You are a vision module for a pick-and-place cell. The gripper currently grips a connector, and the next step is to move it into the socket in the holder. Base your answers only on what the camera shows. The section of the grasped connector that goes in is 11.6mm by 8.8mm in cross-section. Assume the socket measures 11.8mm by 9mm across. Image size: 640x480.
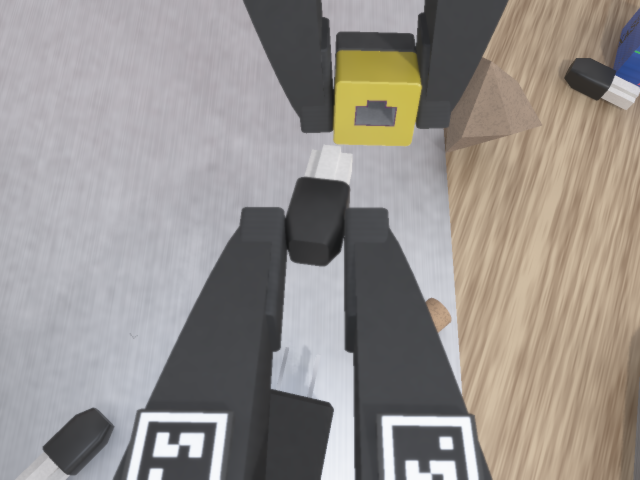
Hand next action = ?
Tilt the connector's tail end 9 degrees right and 5 degrees to the far side, pivoting on its tip. Shift the connector 13 mm right and 1 mm to the far side. Then slide it straight in.
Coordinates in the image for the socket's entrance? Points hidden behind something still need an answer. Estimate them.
[375, 116]
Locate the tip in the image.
[332, 160]
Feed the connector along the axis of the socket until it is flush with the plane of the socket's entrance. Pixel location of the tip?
[332, 115]
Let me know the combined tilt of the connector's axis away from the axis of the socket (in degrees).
10
